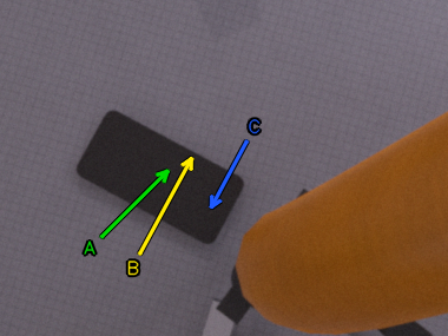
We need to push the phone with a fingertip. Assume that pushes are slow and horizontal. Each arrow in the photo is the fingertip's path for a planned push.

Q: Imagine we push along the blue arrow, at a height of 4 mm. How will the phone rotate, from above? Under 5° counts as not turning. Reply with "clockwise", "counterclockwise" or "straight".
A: clockwise
